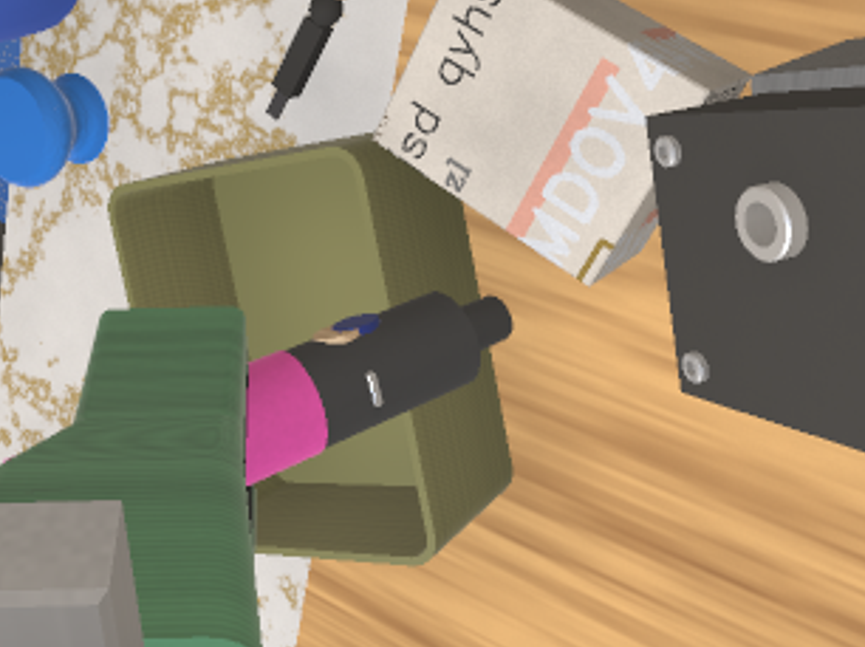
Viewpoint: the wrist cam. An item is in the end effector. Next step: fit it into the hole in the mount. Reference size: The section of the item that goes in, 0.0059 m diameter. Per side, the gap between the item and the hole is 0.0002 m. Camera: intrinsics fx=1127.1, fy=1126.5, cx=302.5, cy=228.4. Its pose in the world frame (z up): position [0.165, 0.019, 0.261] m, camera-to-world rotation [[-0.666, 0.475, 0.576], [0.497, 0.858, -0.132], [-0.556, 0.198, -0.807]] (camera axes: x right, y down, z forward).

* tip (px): (497, 317)
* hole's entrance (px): (760, 224)
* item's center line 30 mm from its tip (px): (292, 404)
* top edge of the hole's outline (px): (753, 202)
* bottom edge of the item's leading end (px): (505, 339)
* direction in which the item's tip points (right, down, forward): [0.84, -0.29, 0.45]
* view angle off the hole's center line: 51 degrees

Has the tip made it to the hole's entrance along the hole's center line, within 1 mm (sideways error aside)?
no
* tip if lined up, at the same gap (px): (485, 290)
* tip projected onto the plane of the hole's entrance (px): (773, 248)

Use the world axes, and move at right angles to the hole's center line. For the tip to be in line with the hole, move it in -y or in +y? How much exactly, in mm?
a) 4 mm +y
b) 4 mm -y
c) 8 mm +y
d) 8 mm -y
b

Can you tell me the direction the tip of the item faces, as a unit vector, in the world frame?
[-0.44, 0.11, -0.89]

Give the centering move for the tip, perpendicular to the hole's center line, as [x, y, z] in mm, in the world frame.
[0.2, -3.5, -1.3]

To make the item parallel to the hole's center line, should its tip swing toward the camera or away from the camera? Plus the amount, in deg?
toward, 9 degrees

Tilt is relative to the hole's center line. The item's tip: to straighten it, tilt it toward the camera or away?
Toward, by 9°.

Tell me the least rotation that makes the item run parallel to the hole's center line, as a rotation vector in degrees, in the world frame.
[8, 8, -3]

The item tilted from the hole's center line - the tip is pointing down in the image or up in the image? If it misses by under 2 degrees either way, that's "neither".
up

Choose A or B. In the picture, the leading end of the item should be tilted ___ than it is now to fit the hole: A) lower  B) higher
A
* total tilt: 12 degrees
